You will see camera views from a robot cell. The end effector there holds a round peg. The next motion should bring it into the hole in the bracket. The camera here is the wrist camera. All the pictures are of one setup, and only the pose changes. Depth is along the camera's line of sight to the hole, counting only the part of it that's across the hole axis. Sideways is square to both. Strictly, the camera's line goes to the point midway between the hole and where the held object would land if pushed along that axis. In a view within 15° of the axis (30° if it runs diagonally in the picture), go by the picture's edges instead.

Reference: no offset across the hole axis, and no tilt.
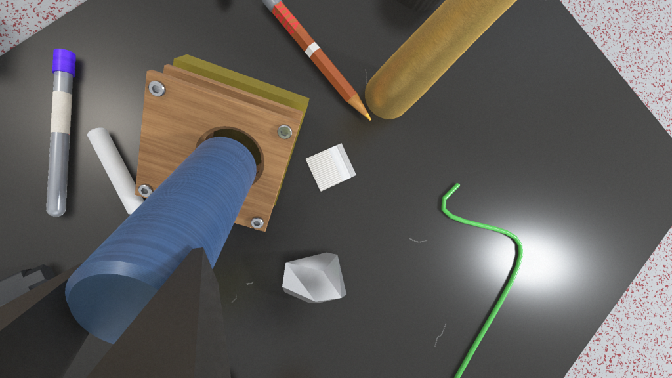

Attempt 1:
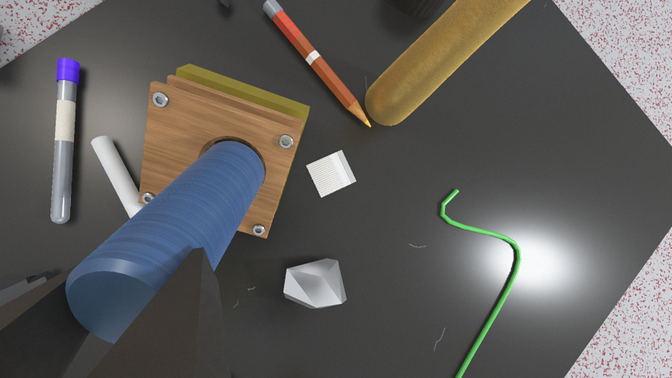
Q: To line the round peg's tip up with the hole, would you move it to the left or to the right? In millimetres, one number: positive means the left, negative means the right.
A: 4
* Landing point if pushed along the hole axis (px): (238, 163)
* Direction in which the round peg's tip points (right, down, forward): [0.04, -0.44, 0.90]

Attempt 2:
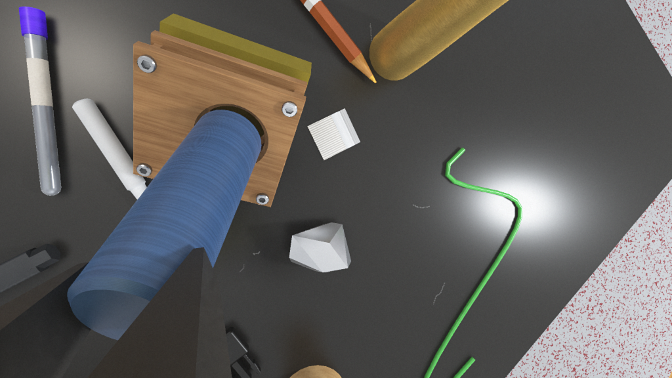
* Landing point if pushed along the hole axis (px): (231, 133)
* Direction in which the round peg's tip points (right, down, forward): [0.04, -0.63, 0.78]

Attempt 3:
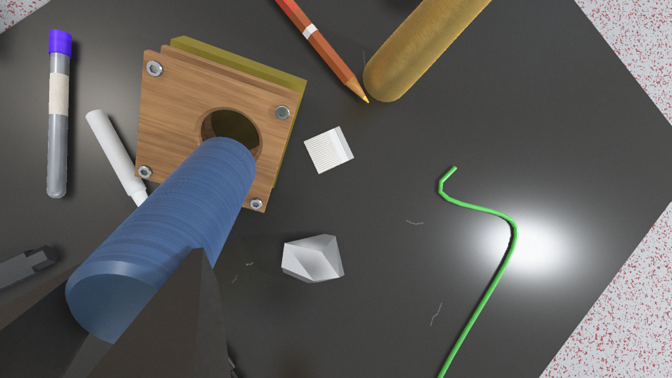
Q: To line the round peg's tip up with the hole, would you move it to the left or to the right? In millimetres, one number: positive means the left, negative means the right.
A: 1
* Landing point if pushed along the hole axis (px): (232, 154)
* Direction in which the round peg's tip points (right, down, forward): [-0.01, -0.47, 0.88]

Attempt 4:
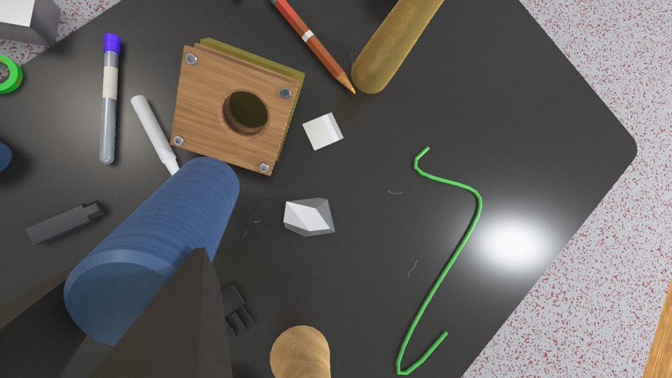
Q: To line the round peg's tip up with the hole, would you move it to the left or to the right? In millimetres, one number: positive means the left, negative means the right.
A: -2
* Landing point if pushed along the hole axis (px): (243, 137)
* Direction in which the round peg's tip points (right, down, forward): [-0.13, -0.34, 0.93]

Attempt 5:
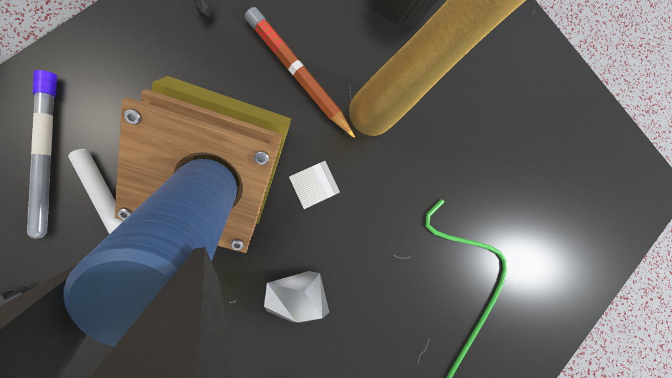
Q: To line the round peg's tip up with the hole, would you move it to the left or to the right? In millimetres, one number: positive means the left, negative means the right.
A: 0
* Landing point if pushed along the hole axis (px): (208, 184)
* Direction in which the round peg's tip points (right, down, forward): [-0.14, -0.33, 0.93]

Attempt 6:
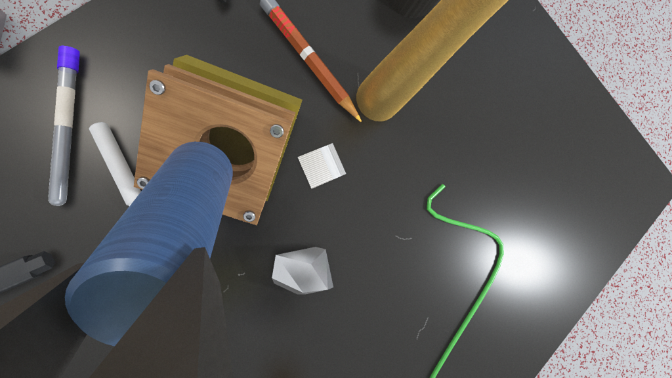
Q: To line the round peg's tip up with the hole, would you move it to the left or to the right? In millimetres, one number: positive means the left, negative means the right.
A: -6
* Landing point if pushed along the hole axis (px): (212, 155)
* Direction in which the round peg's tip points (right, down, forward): [-0.16, -0.44, 0.88]
